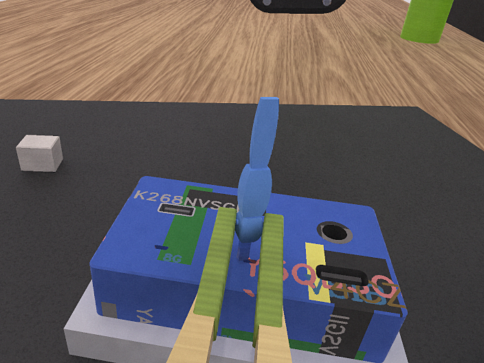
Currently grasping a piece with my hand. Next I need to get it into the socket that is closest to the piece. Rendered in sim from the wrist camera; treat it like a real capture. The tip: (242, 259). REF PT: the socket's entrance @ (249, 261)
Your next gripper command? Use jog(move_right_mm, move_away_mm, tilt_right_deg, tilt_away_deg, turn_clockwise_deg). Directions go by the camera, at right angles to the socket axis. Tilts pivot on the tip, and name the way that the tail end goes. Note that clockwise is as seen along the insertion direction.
jog(2.3, 0.2, -1, 0, 23)
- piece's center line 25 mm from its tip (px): (253, 195)
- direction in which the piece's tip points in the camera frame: [-0.09, 0.84, 0.54]
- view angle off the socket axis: 48°
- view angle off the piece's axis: 48°
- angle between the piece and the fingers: 91°
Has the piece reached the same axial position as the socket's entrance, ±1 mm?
yes
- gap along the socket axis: 0 mm
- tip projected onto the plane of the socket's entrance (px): (242, 260)
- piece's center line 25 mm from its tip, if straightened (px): (251, 195)
